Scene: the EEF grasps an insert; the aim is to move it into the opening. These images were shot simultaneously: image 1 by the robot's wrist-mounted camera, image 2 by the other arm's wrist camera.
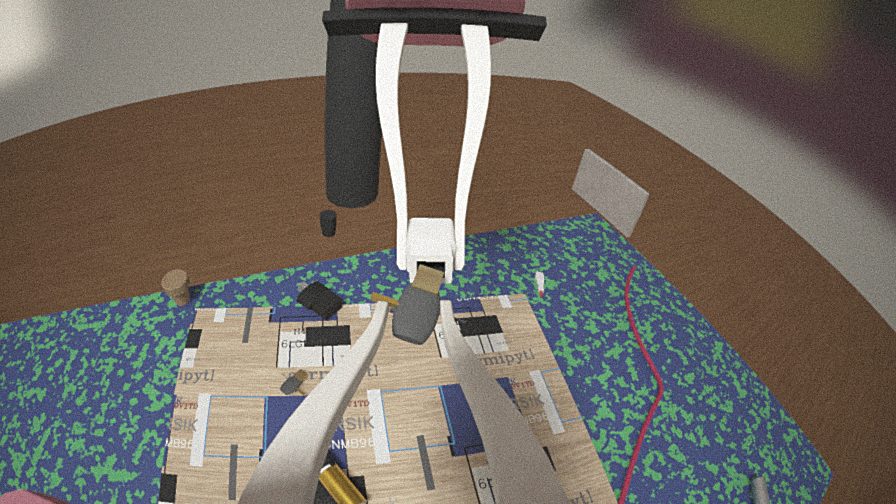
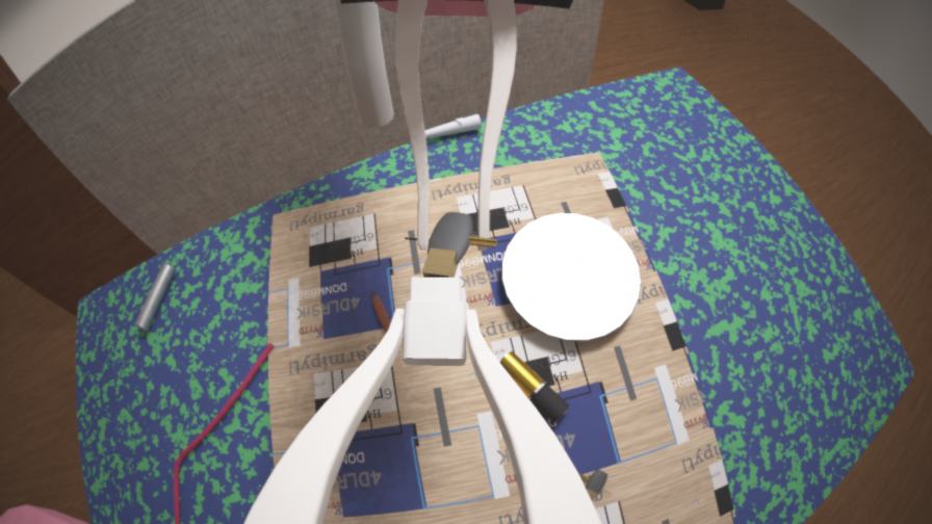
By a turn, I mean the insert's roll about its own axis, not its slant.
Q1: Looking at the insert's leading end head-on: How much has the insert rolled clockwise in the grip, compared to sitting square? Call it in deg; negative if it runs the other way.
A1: -10
